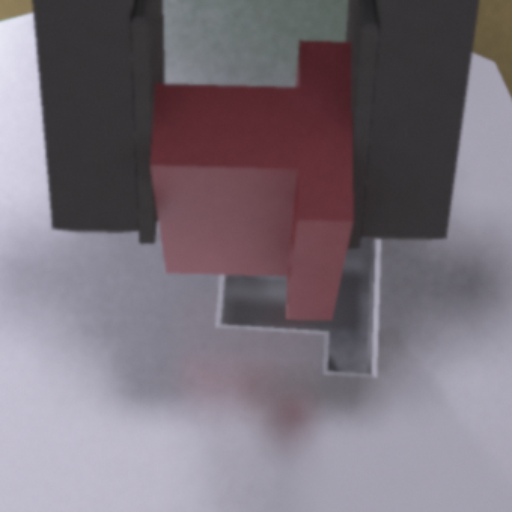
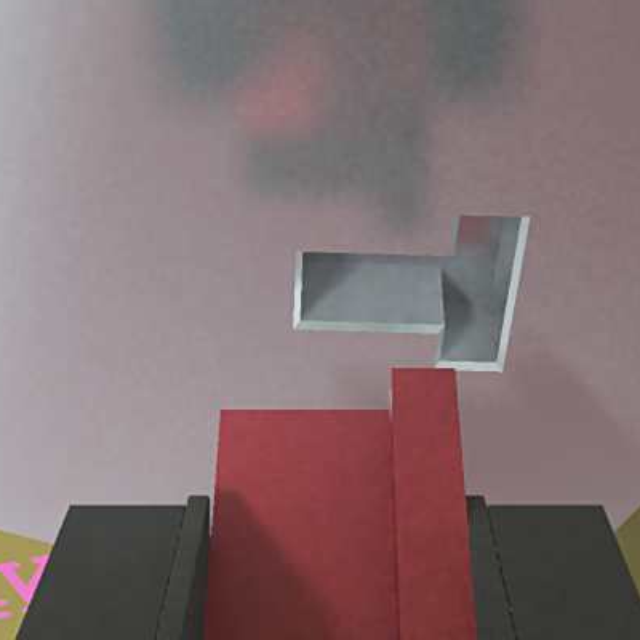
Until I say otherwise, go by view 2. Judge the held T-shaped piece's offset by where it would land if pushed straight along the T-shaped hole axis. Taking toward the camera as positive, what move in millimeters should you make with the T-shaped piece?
-1 mm
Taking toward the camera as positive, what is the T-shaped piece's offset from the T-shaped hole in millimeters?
1 mm
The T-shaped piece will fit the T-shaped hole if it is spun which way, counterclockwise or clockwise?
clockwise
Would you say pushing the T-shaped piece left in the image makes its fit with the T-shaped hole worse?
Yes
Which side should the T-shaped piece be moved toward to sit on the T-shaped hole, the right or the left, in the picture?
right
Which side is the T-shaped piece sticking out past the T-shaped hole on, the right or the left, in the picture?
left
